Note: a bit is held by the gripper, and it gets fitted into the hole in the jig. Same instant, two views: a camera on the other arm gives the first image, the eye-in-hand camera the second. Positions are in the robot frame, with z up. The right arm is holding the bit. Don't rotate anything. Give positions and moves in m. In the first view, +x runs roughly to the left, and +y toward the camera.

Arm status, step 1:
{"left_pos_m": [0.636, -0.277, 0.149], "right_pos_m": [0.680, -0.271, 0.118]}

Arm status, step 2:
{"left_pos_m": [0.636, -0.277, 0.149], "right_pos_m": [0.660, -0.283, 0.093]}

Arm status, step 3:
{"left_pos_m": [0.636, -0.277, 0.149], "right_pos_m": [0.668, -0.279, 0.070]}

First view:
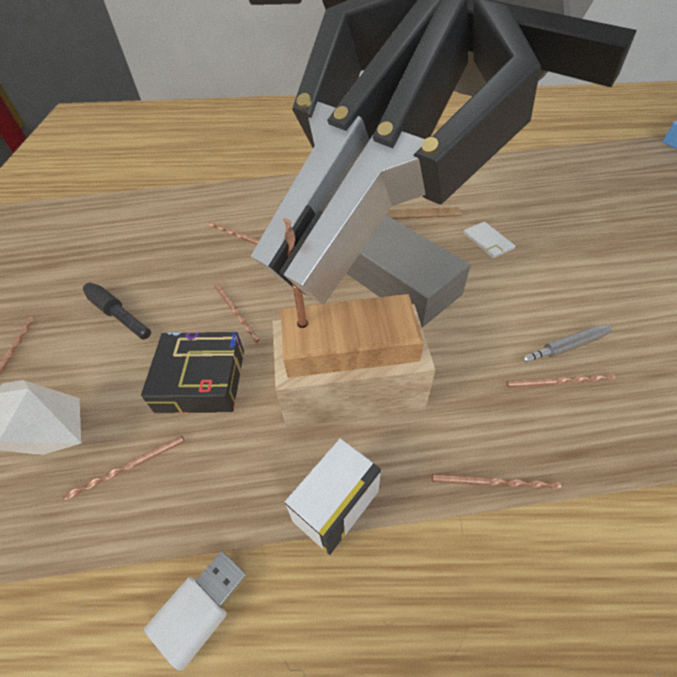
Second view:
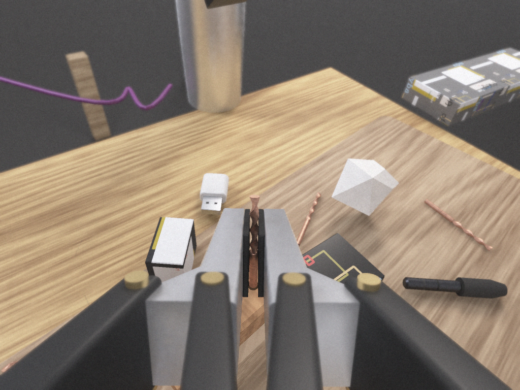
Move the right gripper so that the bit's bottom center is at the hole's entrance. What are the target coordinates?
[0.668, -0.279, 0.070]
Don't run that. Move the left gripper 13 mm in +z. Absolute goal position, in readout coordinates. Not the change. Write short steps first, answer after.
Now at [0.636, -0.277, 0.149]
Move by [0.000, 0.000, 0.013]
x: 0.636 + 0.000 = 0.636
y: -0.277 + 0.000 = -0.277
z: 0.149 + 0.013 = 0.162
Final answer: [0.636, -0.277, 0.162]
